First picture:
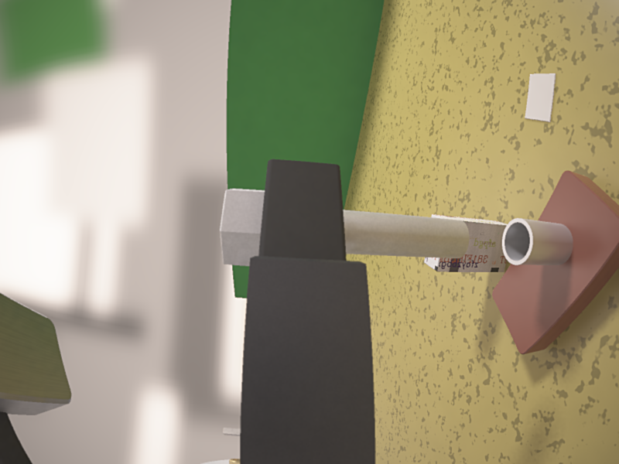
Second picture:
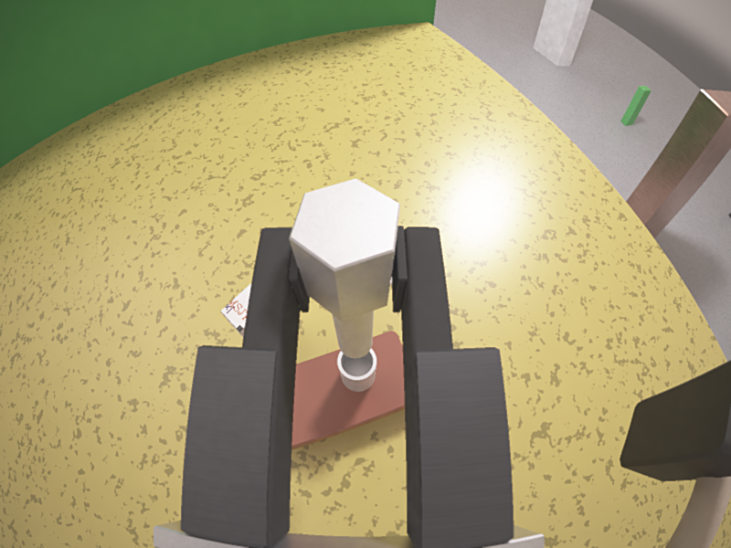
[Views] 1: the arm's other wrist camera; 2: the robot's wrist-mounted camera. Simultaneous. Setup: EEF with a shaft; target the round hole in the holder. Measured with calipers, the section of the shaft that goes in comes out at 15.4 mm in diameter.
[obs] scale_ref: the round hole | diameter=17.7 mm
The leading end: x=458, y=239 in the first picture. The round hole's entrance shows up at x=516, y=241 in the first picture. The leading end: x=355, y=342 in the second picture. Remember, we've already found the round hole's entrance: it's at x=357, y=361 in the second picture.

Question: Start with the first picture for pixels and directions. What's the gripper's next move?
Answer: It's lined up and straight, so slide it straight in.
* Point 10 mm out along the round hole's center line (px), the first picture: x=501, y=240
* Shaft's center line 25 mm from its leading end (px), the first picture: x=403, y=235
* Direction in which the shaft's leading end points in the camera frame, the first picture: [0.99, 0.06, 0.11]
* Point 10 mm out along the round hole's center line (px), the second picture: x=356, y=355
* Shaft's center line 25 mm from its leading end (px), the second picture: x=353, y=321
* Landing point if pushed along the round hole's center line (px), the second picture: x=357, y=362
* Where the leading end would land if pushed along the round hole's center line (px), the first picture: x=517, y=243
